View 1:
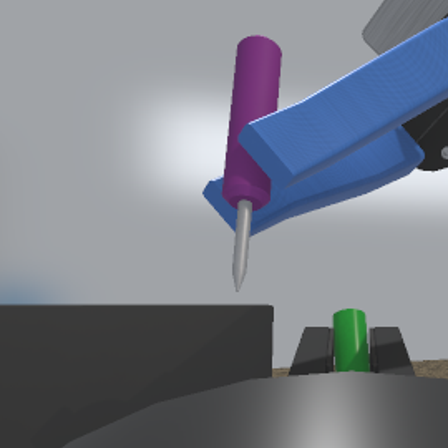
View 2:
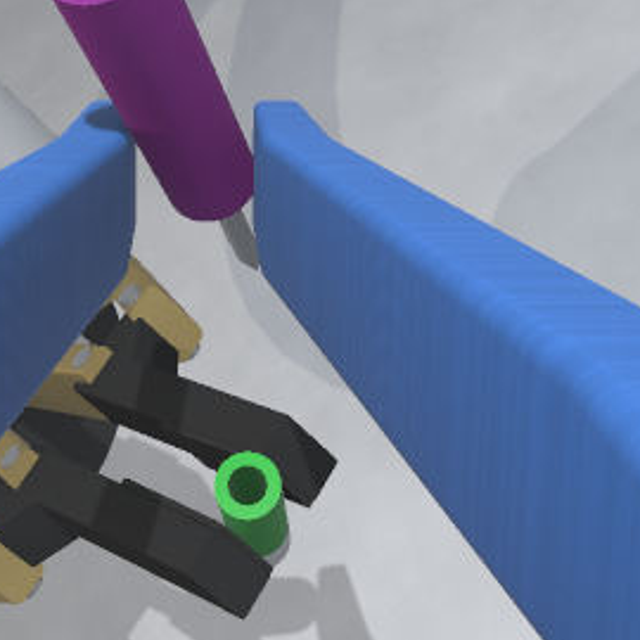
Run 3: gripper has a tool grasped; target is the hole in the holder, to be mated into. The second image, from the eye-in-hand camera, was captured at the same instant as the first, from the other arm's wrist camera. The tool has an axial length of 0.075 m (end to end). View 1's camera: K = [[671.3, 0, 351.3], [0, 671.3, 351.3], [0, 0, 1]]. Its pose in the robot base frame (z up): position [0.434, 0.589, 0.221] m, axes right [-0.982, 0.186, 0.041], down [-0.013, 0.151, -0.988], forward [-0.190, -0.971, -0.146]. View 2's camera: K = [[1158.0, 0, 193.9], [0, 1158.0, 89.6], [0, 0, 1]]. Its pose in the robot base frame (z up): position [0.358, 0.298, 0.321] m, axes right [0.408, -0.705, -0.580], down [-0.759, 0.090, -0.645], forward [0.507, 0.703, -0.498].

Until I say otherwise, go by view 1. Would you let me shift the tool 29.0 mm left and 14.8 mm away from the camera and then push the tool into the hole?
No. That move goes the wrong way. Tilt the tool's back end 5.4 degrees left and 6.9 degrees away from the camera, pivoting on its leading end. Move the tool 29.0 mm right and 14.8 mm away from the camera. Then push it straight in.
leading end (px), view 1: x=237, y=291
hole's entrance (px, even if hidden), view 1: x=349, y=316
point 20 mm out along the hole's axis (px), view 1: x=344, y=253
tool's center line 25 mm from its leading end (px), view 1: x=245, y=203
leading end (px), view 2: x=256, y=268
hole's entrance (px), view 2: x=247, y=485
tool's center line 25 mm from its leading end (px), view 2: x=215, y=187
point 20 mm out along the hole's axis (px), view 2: x=234, y=432
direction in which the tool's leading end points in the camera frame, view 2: [0.27, 0.56, 0.78]
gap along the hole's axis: 0.5 mm
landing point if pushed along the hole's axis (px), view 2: x=257, y=270
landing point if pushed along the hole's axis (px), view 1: x=237, y=293

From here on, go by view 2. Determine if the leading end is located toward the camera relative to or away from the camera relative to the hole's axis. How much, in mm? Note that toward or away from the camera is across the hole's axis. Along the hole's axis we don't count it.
31.8 mm away

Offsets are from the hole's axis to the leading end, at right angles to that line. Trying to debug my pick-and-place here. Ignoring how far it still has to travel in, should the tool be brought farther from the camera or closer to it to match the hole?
Closer
